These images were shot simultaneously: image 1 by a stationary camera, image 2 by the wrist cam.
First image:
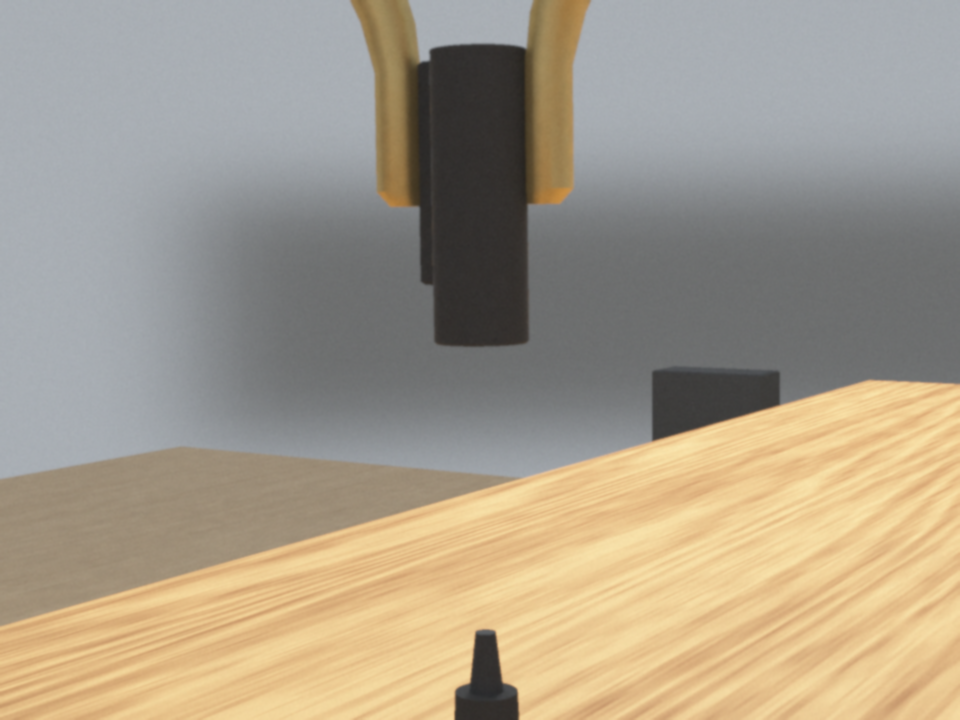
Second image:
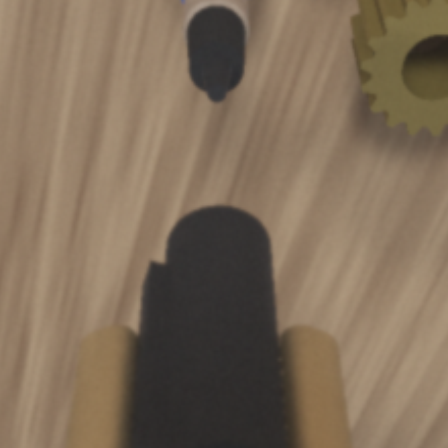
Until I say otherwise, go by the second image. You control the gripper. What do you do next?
It's lined up and straight, so slide it straight on.
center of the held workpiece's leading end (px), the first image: [481, 343]
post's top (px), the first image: [485, 631]
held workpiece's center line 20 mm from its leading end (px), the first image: [479, 193]
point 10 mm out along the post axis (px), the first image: [484, 559]
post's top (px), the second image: [216, 93]
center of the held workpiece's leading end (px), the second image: [218, 248]
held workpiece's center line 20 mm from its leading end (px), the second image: [219, 358]
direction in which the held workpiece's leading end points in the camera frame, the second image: [0.00, -0.68, 0.74]
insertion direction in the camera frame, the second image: [0.00, -0.68, 0.74]
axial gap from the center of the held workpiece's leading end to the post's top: 39 mm
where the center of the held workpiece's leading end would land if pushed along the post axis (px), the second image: [216, 93]
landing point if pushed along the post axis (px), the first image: [485, 631]
